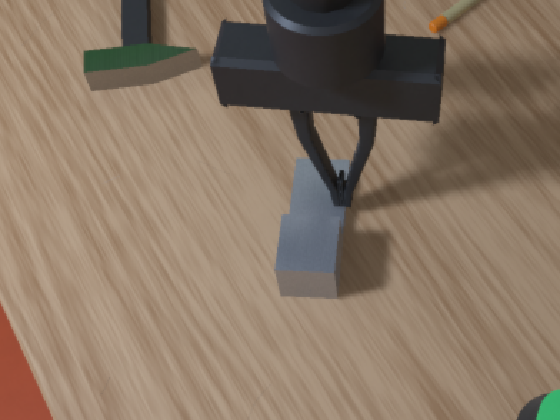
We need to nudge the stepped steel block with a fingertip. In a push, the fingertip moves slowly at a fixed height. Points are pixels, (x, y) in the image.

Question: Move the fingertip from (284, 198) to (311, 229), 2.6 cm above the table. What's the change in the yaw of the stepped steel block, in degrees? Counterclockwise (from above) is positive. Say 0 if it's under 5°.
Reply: 0
